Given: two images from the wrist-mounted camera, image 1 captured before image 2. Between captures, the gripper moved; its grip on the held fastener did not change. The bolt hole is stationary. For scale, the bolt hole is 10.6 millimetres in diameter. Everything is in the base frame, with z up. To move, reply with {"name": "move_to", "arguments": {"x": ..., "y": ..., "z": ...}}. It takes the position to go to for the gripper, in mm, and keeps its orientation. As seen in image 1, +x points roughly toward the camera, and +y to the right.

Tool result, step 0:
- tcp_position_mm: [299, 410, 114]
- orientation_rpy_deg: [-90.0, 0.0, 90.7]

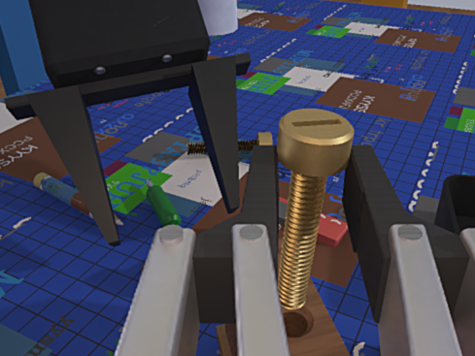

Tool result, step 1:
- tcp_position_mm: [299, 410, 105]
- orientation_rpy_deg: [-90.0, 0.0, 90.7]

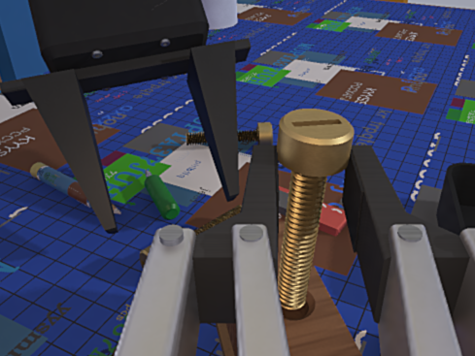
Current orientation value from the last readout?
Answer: [-90.0, 0.0, 90.7]
